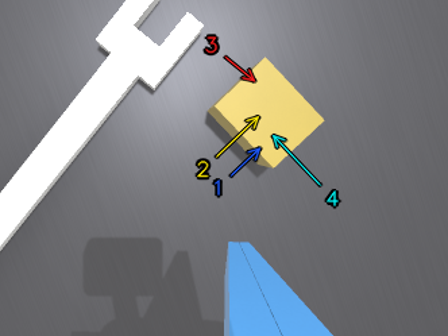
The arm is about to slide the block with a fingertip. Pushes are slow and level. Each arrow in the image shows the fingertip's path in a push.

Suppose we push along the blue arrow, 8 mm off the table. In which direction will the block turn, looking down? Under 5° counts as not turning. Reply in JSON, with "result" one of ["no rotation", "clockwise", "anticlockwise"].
{"result": "anticlockwise"}
